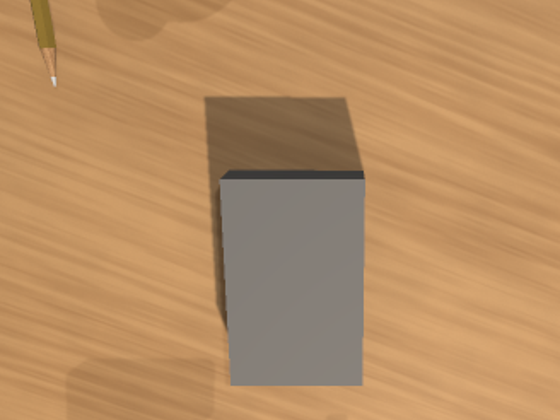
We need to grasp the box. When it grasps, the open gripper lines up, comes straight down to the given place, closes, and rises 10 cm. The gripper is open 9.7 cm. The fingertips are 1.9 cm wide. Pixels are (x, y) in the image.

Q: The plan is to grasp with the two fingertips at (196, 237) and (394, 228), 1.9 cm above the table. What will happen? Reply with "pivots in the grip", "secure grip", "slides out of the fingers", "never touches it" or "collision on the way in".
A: secure grip
